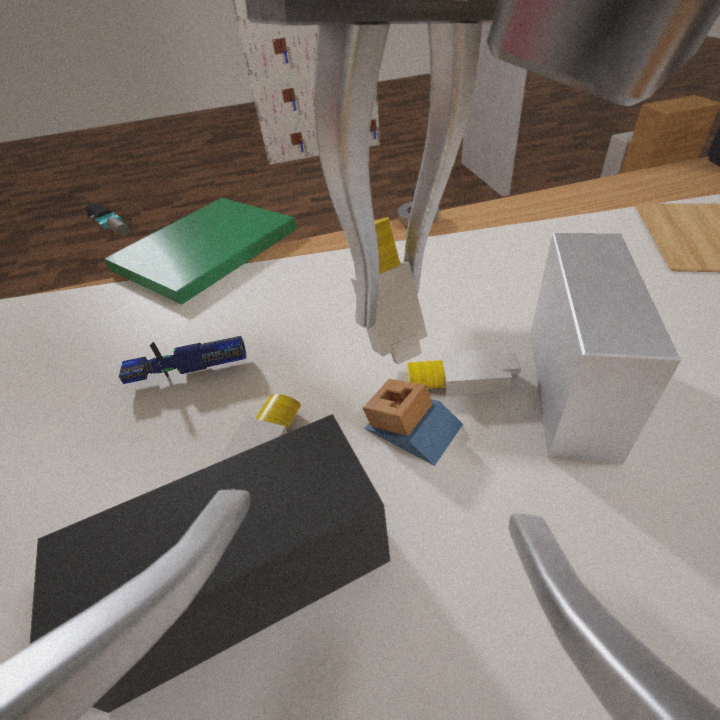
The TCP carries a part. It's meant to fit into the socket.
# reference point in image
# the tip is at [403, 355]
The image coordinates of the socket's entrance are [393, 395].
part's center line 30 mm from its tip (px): [382, 280]
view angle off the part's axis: 66.1°
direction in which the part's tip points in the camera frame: [0.28, 0.88, 0.39]
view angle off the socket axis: 54.5°
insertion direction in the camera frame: [0.34, 0.80, 0.49]
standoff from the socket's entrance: 22.0 mm
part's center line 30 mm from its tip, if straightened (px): [377, 286]
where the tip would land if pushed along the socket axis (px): [419, 399]

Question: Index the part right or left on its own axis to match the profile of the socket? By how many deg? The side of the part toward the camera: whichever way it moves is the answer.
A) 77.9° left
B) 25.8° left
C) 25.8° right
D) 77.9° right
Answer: C

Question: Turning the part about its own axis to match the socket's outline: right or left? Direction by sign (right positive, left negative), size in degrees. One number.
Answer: 25.8

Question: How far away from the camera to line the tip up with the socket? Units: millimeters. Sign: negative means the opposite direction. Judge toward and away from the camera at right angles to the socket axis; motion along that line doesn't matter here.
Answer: 8.7

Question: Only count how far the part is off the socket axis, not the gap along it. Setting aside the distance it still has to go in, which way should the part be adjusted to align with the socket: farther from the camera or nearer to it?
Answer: Farther

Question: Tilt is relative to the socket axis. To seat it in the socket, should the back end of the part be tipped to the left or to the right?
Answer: left

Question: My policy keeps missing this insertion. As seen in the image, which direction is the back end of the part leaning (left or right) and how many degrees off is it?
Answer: Right, 4.7 degrees

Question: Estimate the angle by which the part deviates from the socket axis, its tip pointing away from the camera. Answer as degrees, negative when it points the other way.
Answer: -7.0

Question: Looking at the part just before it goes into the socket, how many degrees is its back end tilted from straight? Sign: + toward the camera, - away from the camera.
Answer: -7.0°

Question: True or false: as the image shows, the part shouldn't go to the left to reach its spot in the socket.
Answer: False
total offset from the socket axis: 12.8 mm
